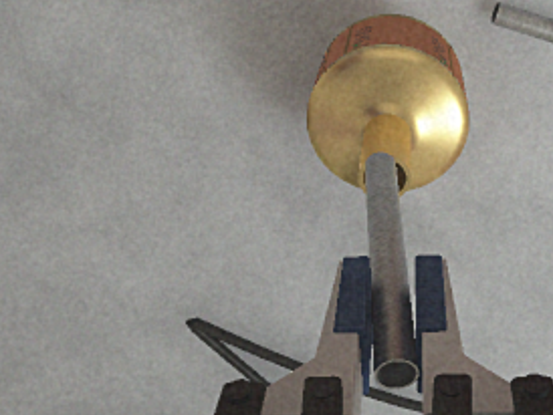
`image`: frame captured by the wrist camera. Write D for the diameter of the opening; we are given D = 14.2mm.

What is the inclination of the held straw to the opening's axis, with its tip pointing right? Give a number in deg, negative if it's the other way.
-4.9
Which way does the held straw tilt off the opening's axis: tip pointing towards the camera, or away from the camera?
Towards
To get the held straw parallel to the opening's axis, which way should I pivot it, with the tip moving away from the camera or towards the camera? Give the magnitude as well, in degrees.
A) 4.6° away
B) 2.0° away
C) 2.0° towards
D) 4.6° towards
A
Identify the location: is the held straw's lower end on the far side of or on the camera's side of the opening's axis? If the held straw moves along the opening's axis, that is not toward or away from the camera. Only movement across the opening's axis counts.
Camera's side
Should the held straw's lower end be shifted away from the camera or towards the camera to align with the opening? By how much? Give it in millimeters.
11 mm away
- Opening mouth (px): [384, 178]
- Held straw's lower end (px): [380, 165]
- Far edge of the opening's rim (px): [383, 196]
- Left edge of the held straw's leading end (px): [364, 164]
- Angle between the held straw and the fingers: 6.7°
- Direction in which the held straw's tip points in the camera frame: [-0.09, -0.51, 0.86]
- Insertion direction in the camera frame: [-0.01, -0.44, 0.90]
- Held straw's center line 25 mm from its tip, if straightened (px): [376, 210]
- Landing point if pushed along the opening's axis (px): [381, 149]
